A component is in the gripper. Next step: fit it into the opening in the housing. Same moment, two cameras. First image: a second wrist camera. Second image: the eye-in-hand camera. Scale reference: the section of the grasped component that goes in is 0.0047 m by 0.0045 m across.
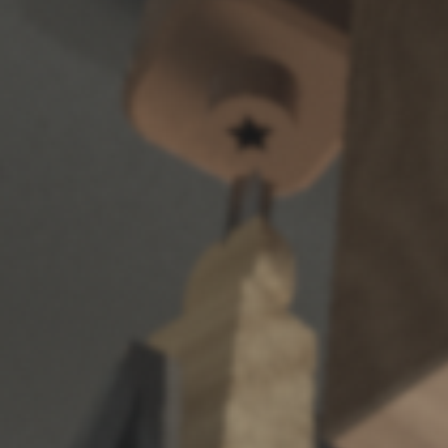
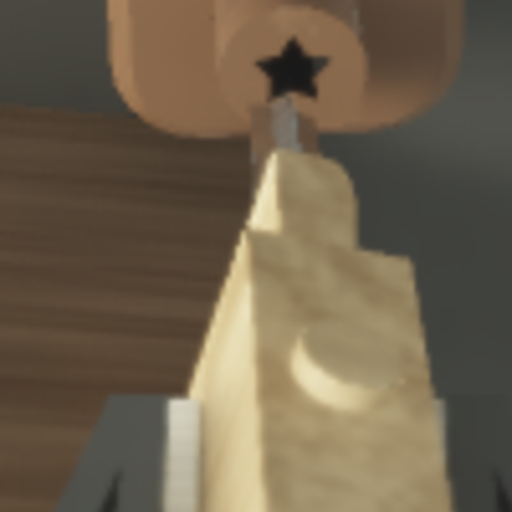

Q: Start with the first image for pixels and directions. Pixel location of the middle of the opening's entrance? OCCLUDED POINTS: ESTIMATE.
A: x=249, y=135
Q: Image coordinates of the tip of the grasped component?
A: x=252, y=182
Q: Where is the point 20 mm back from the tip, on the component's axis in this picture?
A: x=235, y=312
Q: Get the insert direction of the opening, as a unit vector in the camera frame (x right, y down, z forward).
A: [0.11, -0.66, 0.75]
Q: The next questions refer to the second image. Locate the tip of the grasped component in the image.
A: x=279, y=120
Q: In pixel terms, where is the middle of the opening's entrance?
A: x=292, y=71
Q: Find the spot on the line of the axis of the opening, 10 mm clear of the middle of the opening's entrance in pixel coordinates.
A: x=302, y=147
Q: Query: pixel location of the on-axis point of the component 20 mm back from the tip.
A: x=294, y=294
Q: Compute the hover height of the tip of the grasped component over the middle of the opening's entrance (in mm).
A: 7.1 mm
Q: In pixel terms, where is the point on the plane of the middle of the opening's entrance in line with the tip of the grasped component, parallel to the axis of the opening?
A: x=273, y=67
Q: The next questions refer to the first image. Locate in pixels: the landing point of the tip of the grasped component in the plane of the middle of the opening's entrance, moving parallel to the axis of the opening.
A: x=258, y=143
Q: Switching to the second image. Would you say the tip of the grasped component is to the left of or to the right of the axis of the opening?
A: left
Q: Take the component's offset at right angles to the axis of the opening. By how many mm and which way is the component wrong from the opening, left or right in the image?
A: 1.4 mm left
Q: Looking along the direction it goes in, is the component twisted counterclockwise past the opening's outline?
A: No.
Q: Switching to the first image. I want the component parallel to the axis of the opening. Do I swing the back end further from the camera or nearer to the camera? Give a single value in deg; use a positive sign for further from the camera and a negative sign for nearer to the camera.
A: 0
